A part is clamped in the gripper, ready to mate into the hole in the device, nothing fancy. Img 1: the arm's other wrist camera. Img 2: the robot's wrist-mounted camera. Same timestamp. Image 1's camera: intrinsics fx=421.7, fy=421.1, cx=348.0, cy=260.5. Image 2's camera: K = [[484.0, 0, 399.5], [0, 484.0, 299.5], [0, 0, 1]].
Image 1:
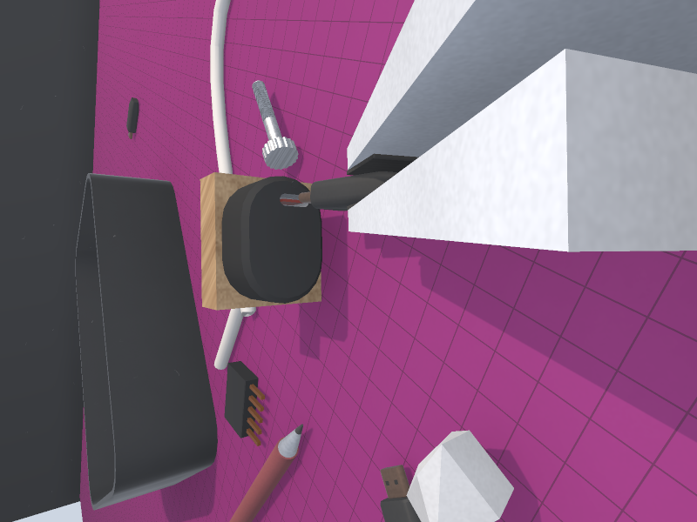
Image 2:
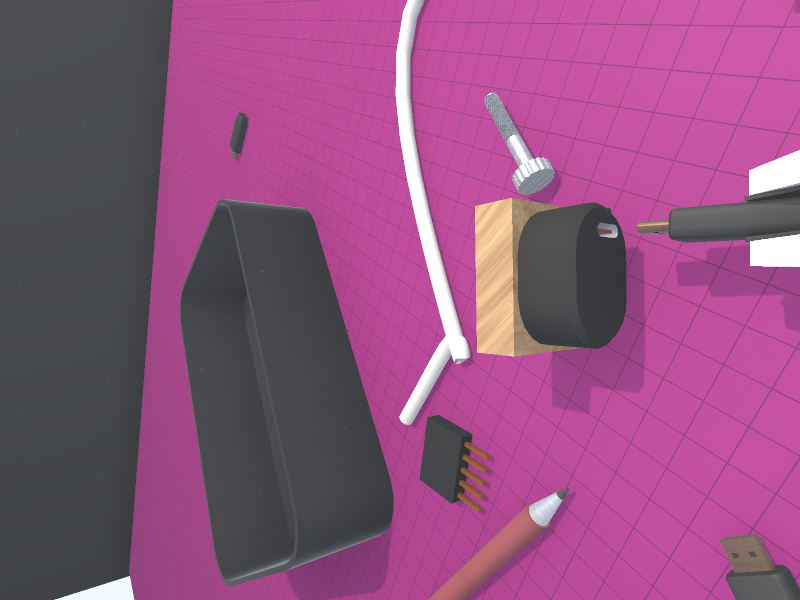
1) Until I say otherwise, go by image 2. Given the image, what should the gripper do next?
Tilt the part's tail end 3.5 deg toward the top of the picture and 5.9 deg nearer to the camera, pivoting on its leading end. Shift the part 0.6 mm toward the top of the picture. Then guide it straight in.
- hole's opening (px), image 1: (294, 200)
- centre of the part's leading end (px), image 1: (310, 198)
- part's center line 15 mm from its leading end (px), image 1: (350, 194)
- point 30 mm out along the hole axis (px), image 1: (363, 183)
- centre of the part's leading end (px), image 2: (643, 228)
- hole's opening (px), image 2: (607, 230)
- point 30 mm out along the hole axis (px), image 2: (756, 211)
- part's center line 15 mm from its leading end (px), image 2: (720, 223)
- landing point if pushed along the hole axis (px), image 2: (607, 233)
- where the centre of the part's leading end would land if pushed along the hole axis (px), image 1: (294, 202)

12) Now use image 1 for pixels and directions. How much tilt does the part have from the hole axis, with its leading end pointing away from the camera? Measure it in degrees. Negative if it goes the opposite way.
-5.4

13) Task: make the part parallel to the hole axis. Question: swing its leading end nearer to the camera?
no
